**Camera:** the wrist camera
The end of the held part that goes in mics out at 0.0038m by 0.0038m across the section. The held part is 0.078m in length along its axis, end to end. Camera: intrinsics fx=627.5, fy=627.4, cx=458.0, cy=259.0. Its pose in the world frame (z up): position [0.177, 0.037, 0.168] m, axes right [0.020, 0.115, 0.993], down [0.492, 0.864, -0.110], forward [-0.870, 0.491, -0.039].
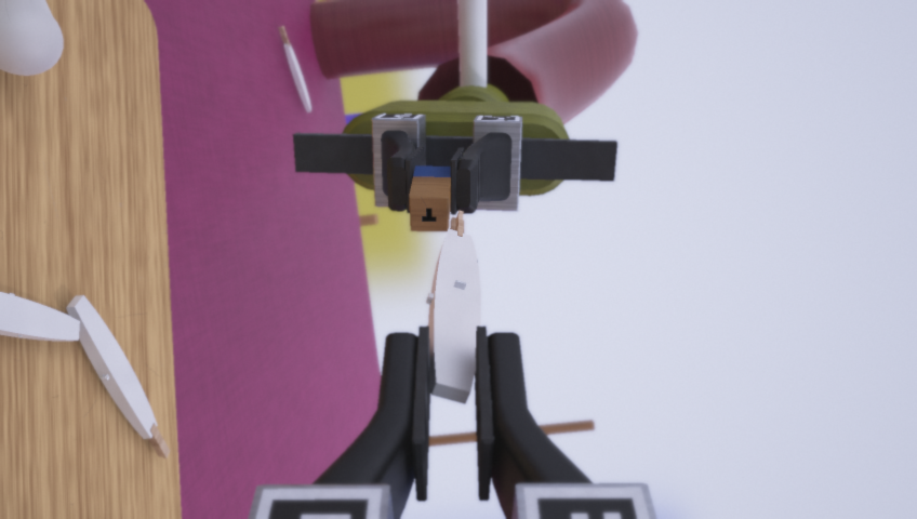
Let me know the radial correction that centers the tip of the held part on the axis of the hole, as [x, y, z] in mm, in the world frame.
[-0.3, -1.2, -8.5]

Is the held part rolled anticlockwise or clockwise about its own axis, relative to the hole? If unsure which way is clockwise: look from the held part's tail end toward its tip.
Clockwise

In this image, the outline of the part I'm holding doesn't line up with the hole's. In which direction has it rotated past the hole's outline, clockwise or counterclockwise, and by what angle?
Clockwise, 18.1°.

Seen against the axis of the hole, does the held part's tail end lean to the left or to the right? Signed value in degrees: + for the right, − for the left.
-0.2

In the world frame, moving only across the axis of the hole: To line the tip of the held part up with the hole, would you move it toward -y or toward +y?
-y

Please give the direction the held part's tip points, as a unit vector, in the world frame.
[-1.00, 0.05, 0.03]

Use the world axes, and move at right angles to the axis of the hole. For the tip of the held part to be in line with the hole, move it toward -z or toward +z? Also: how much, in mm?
-z, 8.5 mm

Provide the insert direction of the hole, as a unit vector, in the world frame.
[-1.00, 0.00, 0.04]

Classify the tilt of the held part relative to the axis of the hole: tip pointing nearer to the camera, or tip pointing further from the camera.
Further

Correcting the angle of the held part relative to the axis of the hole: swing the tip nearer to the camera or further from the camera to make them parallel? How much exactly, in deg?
Nearer, 2.7°

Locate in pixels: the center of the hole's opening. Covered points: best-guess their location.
[429, 215]

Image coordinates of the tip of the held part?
[459, 216]

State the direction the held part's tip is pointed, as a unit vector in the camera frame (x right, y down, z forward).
[0.02, -0.45, 0.89]

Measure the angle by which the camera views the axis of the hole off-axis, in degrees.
25.9°

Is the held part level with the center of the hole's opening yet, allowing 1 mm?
Yes
